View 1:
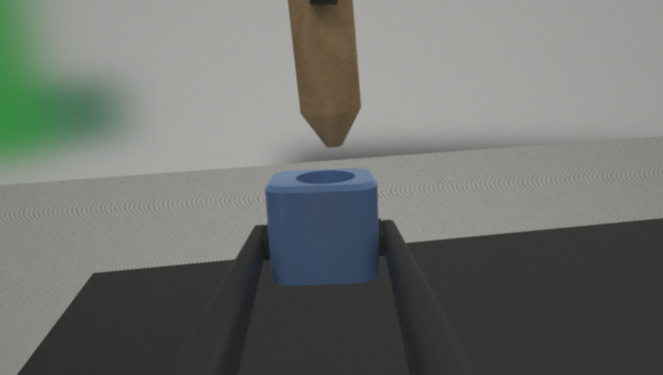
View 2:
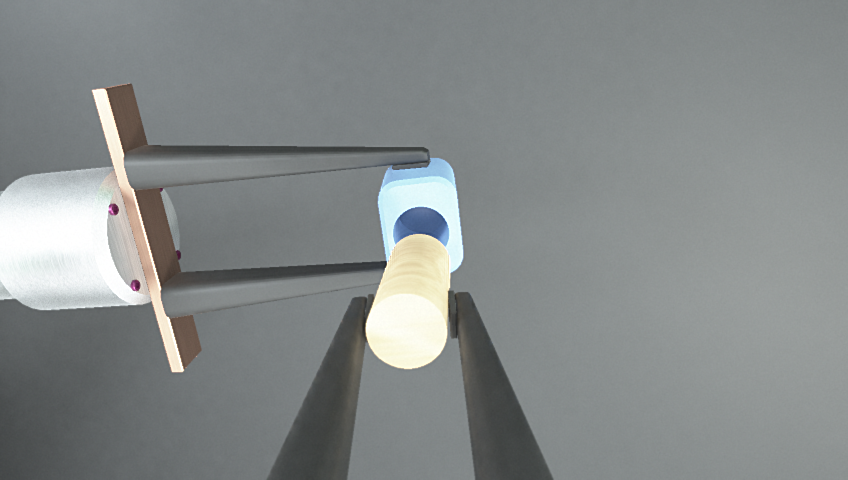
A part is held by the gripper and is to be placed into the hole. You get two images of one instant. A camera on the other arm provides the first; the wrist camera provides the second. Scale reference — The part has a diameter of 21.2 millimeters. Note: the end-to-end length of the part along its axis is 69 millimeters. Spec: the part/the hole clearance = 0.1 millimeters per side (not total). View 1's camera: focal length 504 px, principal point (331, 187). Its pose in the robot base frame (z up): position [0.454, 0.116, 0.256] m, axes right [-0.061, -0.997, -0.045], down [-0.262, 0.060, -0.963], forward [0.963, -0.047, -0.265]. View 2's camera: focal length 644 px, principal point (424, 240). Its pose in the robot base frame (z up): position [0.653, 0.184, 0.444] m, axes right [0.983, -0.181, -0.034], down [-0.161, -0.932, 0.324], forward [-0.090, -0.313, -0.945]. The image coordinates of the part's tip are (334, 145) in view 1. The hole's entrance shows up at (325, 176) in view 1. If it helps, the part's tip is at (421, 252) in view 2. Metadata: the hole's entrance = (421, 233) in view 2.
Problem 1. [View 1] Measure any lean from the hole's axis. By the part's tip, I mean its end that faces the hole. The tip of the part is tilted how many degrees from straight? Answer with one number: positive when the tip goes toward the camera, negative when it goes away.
-2°

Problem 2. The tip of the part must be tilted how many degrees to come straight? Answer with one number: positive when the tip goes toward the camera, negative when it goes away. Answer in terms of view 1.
+2°

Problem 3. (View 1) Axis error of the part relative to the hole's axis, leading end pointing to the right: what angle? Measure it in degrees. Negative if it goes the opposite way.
3

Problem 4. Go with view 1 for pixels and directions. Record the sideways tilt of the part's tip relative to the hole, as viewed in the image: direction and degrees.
Right, 3°
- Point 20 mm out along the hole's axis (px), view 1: (322, 121)
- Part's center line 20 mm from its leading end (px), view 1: (328, 88)
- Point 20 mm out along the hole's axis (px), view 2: (420, 251)
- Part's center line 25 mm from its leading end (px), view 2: (417, 275)
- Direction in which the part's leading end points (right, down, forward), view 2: [0.06, -0.28, 0.96]
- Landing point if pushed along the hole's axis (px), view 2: (422, 242)
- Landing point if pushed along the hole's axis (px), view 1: (335, 176)
